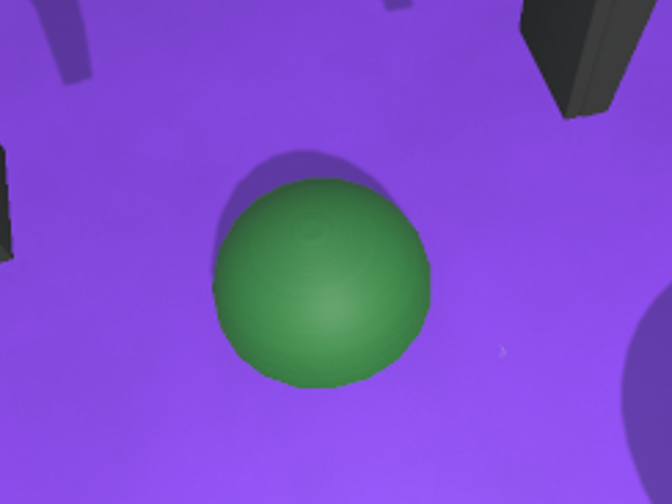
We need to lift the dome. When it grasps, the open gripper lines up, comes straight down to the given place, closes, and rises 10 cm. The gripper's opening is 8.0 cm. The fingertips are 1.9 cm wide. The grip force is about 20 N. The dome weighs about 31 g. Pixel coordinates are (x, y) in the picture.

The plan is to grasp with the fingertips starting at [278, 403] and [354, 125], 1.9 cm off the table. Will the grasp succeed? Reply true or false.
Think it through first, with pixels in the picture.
Way in: clear.
The fingers overlap it by 1.1 cm from their tips.
They meet a corner or a slope.
That's too steep for friction to hold.
Answer: false
